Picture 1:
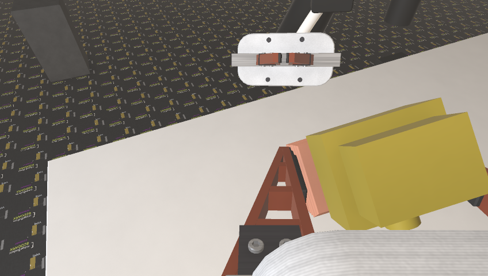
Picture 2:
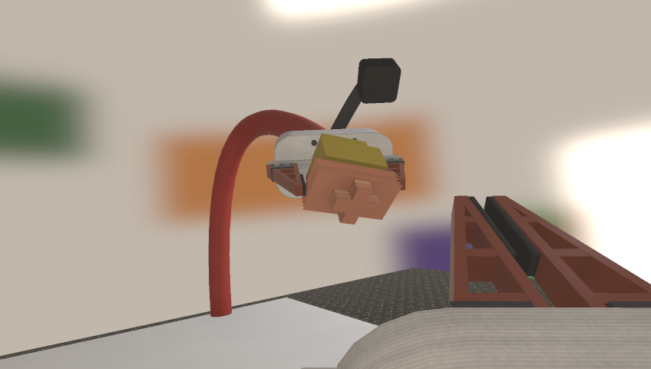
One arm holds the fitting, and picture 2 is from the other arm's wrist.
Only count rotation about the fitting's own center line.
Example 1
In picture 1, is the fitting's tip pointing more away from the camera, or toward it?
Away

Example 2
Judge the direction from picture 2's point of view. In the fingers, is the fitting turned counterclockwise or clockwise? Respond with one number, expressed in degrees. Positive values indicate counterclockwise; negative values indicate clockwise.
-17

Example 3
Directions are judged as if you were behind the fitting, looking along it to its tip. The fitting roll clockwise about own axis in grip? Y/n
No

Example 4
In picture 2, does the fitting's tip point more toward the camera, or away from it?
Toward
